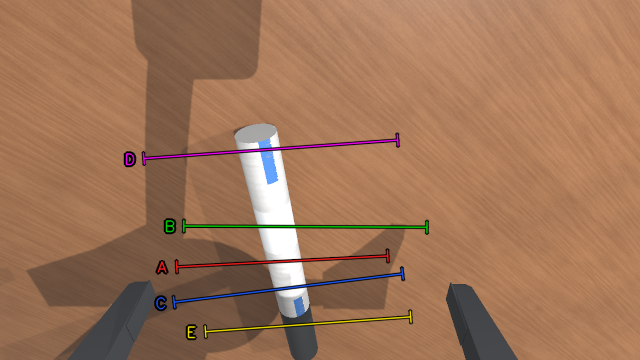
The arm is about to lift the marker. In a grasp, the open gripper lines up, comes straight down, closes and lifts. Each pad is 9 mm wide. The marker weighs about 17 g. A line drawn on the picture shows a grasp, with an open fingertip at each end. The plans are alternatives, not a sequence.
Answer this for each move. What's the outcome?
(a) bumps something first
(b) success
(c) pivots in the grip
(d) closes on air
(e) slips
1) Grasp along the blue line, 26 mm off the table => d
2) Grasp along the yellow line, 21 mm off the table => d
